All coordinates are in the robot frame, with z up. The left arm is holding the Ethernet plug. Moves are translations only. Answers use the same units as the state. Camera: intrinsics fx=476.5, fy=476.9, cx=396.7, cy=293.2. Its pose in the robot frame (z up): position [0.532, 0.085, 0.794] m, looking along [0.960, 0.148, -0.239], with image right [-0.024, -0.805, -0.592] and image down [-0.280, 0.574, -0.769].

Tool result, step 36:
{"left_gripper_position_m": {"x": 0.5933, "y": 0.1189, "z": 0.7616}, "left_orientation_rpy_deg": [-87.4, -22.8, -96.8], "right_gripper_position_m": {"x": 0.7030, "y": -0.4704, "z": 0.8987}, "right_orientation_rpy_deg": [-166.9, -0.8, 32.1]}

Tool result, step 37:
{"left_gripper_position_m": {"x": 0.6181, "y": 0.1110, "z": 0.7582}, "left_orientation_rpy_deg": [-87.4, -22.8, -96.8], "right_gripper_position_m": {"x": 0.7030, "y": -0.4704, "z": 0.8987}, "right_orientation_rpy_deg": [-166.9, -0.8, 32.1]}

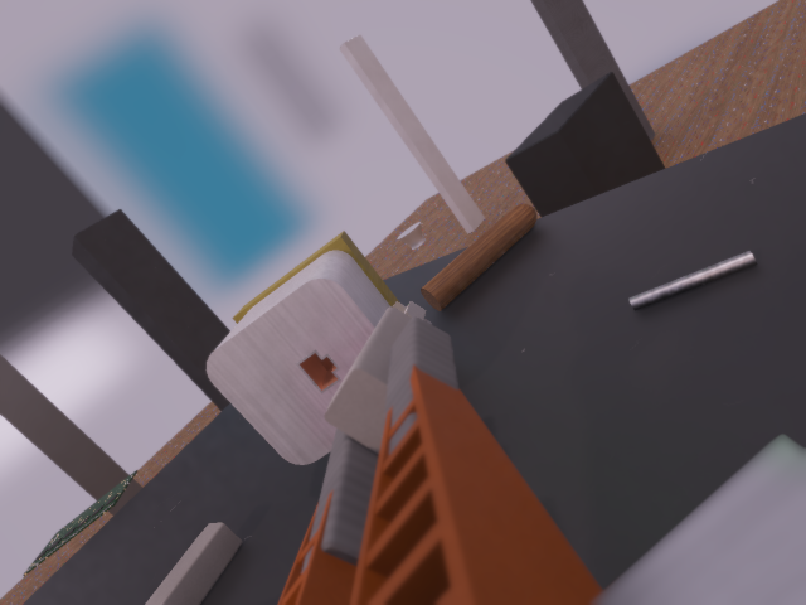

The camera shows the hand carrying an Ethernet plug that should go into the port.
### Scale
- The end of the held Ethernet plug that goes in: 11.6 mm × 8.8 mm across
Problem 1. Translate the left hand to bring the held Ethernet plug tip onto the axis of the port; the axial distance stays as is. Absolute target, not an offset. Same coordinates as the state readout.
{"x": 0.6182, "y": 0.1476, "z": 0.7564}
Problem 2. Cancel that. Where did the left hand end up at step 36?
{"x": 0.5933, "y": 0.1189, "z": 0.7616}
